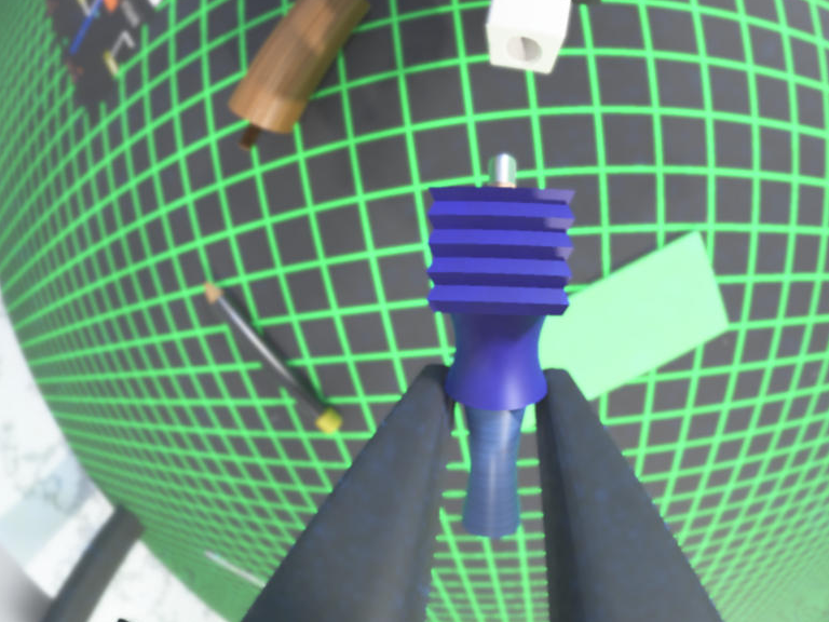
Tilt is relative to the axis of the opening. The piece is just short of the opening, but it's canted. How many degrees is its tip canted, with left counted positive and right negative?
+8°
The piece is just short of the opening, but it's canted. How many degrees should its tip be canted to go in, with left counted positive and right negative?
-8°
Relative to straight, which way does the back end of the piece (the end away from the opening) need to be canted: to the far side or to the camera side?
Far side
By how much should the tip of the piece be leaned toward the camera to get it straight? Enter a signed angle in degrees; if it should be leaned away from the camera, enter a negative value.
8°
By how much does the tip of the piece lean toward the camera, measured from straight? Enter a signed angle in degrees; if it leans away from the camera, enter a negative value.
-8°
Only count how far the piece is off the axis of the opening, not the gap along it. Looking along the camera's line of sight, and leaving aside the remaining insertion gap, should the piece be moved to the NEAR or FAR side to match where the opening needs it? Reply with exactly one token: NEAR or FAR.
NEAR
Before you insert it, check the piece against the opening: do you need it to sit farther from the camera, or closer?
Closer
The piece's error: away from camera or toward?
Away from the camera.
